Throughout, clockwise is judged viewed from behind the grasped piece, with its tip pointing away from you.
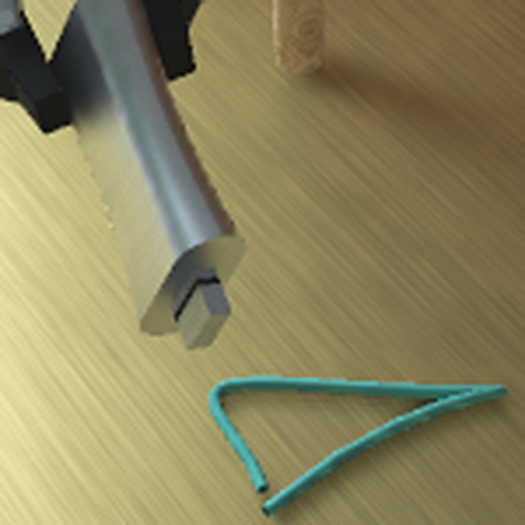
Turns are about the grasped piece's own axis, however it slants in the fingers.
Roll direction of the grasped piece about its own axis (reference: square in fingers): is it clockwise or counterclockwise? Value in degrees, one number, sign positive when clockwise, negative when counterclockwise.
-27
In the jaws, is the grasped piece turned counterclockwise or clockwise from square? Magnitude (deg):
Counterclockwise, 27 degrees
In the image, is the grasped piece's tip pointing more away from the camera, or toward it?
Toward
